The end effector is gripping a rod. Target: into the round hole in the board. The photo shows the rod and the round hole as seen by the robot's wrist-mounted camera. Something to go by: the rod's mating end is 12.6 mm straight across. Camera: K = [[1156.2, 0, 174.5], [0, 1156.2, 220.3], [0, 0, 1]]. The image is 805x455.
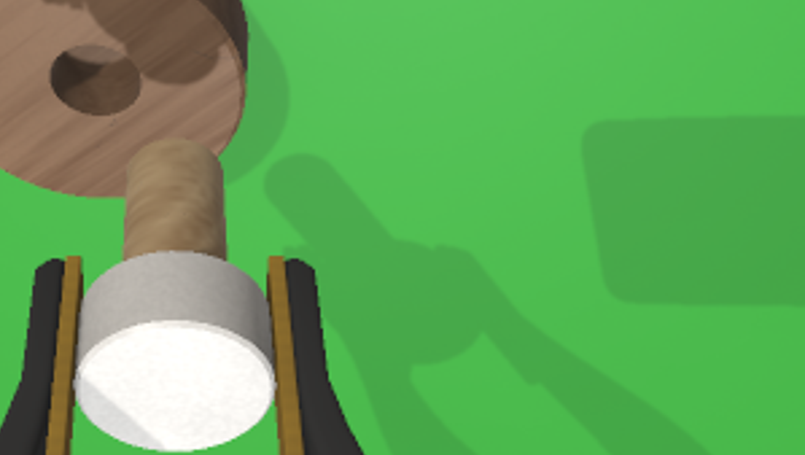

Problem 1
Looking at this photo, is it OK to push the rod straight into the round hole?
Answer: Not yet. Swing the rod's back end 4° left and 6° to the far side, pivoting on its leading end. Move the rod 12.5 mm left and 2.6 mm to the far side. Then slide it straight in.

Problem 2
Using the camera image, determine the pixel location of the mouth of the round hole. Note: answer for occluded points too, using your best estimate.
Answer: [95, 81]

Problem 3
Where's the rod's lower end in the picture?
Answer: [174, 176]

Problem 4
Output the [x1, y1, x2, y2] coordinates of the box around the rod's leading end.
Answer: [126, 138, 223, 212]

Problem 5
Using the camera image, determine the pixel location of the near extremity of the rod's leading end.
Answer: [181, 138]

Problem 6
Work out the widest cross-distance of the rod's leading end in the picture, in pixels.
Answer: 97 px

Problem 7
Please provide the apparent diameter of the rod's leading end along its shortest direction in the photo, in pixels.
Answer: 74 px

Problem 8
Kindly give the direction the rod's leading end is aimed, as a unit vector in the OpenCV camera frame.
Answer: [0.00, -0.67, 0.74]

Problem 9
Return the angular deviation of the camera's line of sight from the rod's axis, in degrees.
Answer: 40°

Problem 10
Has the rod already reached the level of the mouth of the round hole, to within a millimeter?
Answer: No

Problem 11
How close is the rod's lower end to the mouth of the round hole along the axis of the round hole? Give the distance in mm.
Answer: 19.2 mm

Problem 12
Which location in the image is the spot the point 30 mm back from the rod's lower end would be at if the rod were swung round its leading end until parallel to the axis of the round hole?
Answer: [154, 365]

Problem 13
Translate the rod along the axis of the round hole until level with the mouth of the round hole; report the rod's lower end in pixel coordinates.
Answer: [185, 80]

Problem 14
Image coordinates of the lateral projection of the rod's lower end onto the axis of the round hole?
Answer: [77, 176]

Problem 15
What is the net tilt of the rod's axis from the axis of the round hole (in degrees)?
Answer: 7°
